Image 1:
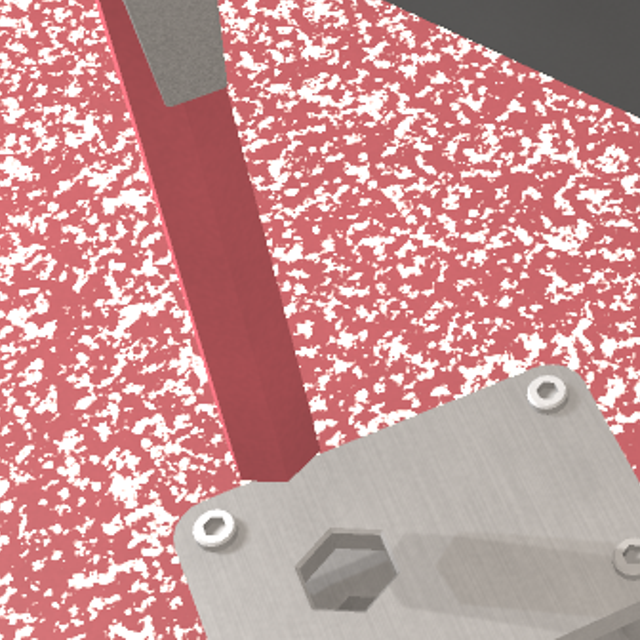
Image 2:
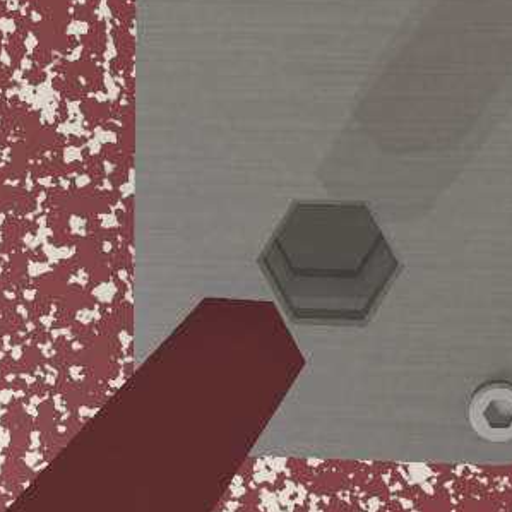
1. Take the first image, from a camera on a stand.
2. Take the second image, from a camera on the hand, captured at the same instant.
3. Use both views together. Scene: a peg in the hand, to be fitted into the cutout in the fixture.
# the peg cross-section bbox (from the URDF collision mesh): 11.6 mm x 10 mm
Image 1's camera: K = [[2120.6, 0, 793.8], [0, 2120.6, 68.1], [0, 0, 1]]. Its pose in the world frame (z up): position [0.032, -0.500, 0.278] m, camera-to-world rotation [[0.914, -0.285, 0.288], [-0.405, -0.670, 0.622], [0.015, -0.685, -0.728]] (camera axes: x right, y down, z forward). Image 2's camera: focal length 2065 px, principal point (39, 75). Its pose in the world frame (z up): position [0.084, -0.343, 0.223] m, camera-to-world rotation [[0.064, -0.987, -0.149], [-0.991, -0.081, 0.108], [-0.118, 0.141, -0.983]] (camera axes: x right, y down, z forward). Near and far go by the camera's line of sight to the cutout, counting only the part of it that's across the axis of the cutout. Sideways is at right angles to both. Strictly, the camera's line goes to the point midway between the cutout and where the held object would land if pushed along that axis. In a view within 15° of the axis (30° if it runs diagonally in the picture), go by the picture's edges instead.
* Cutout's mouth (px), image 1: (347, 569)
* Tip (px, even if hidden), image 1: (275, 452)
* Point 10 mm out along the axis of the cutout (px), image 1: (336, 528)
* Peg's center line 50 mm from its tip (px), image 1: (189, 142)
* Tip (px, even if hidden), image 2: (238, 356)
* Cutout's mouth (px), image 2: (330, 263)
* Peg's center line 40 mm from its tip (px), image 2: (126, 502)
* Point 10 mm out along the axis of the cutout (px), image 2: (332, 289)
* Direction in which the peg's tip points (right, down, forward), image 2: [0.28, -0.11, 0.95]
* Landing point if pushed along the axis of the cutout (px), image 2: (243, 300)
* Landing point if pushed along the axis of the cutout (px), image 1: (298, 532)

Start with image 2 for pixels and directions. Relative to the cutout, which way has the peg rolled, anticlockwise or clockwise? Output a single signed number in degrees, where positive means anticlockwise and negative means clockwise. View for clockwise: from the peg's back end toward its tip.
0

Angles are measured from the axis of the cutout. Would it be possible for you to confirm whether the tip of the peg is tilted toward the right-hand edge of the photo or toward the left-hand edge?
It is tilted toward the right-hand edge.

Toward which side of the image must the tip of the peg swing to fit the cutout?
Left

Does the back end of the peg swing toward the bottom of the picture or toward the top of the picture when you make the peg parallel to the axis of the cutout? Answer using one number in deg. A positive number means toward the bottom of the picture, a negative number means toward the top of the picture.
1

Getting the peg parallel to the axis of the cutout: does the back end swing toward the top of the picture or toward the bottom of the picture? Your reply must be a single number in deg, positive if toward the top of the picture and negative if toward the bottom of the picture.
-1

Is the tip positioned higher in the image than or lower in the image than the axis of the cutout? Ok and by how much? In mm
Lower, 4 mm

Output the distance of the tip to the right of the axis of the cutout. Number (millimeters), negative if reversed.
-8

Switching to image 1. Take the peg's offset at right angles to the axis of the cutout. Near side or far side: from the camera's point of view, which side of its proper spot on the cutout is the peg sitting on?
Far side

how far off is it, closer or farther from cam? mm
farther, 8 mm
